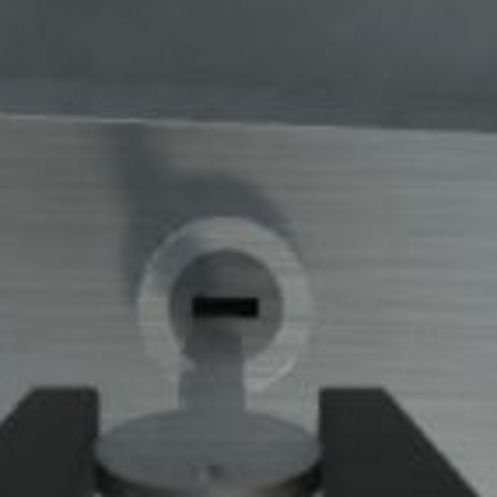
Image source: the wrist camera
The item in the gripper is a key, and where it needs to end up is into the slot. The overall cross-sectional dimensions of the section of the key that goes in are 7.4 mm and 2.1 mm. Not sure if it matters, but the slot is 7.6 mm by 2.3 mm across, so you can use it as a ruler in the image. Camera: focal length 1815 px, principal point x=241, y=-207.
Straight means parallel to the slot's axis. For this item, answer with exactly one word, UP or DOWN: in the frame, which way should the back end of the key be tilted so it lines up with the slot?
UP
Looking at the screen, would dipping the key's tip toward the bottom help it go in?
Yes
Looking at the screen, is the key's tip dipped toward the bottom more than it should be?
No
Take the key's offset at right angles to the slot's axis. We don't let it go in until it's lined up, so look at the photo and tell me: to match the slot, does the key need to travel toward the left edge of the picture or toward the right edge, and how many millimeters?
Toward the right edge, 2.0 mm
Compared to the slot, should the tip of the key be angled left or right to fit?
Left.
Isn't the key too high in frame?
No
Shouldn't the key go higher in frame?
Yes
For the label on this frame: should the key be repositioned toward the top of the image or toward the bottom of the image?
Top
